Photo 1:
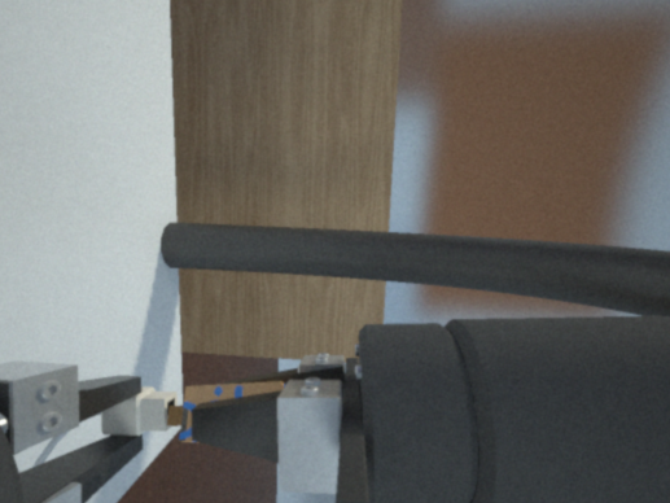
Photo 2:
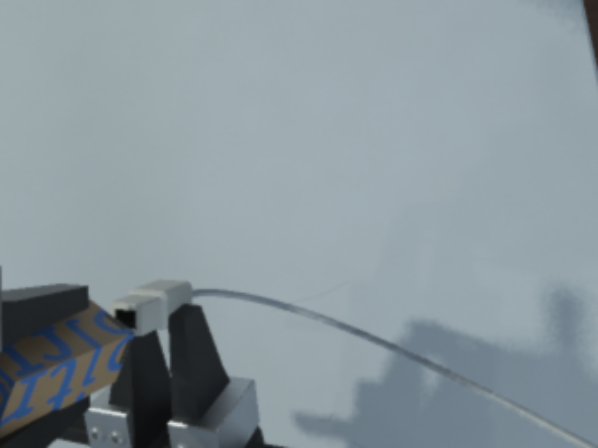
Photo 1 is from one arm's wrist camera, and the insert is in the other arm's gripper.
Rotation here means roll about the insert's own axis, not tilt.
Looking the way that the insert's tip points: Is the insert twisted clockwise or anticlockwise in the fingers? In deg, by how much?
26 deg clockwise
